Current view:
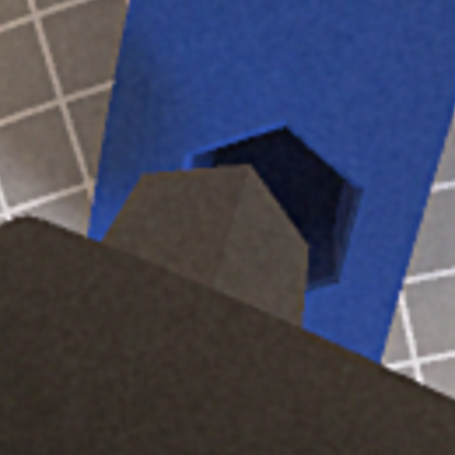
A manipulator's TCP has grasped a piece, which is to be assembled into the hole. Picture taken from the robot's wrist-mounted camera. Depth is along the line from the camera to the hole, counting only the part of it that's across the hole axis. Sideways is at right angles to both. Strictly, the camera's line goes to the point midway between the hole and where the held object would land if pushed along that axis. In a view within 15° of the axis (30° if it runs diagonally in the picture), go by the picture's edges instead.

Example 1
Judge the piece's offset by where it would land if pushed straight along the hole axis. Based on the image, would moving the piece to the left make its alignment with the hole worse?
Yes
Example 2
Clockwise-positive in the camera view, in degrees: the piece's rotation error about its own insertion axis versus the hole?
14°
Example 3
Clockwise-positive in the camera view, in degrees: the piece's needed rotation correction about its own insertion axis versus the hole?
-14°
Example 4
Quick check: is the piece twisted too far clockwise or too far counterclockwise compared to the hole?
clockwise
